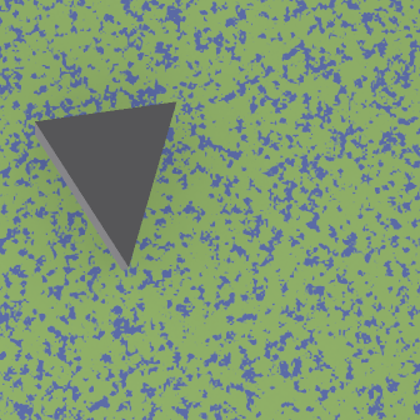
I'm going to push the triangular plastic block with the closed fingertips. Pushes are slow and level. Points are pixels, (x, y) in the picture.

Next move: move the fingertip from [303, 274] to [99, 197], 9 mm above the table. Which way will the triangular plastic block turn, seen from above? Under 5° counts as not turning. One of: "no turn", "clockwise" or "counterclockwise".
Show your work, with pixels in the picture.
In the picture, it goes mostly left.
The center of mass is at [110, 168].
The push's line passes below the center of mass.
Pushing left, below the center of mass, turns it clockwise.
Answer: clockwise
